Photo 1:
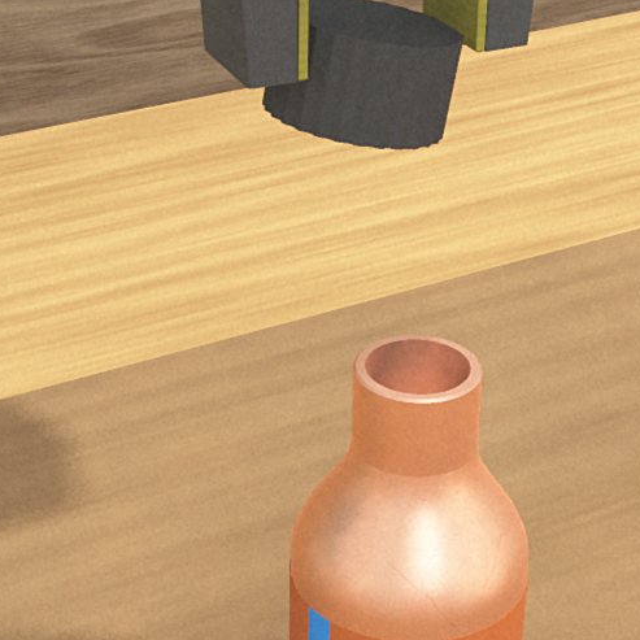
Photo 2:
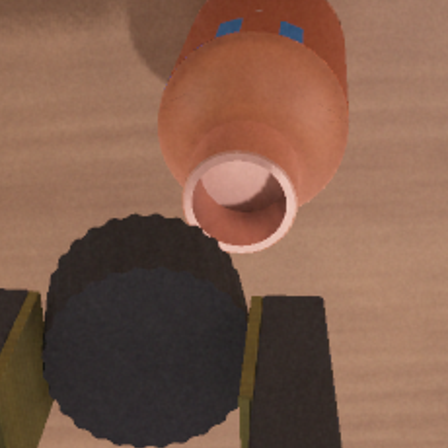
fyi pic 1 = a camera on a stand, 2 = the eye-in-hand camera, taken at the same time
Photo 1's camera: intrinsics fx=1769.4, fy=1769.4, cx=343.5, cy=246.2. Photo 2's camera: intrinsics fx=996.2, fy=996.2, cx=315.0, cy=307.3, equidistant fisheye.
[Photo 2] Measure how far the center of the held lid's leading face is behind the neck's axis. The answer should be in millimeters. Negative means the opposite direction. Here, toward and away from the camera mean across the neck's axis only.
-3.1
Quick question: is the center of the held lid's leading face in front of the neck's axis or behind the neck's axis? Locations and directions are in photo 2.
in front
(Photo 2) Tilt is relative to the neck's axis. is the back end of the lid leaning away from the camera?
no
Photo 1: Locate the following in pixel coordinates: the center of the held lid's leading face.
[352, 118]
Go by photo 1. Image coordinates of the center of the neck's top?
[417, 366]
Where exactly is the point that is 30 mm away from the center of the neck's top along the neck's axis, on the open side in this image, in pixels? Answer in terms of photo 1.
[426, 181]
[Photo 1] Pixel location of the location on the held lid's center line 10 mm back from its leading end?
[366, 48]
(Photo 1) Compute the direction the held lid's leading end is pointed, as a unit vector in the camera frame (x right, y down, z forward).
[-0.18, 0.92, 0.34]
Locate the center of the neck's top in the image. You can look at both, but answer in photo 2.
[239, 204]
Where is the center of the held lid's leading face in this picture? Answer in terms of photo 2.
[144, 302]
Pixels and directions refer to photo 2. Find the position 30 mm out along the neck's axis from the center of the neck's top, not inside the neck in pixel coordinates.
[222, 302]
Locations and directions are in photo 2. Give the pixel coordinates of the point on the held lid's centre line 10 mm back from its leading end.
[148, 344]
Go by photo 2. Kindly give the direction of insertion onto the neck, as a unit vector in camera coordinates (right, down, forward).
[0.01, -0.54, 0.84]
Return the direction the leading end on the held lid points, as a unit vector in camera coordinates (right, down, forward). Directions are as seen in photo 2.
[-0.19, -0.50, 0.84]
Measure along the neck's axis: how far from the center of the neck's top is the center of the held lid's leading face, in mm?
38.9 mm
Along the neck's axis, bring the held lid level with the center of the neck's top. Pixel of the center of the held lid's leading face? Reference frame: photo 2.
[183, 174]
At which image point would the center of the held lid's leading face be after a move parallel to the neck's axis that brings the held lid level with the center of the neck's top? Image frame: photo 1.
[346, 361]
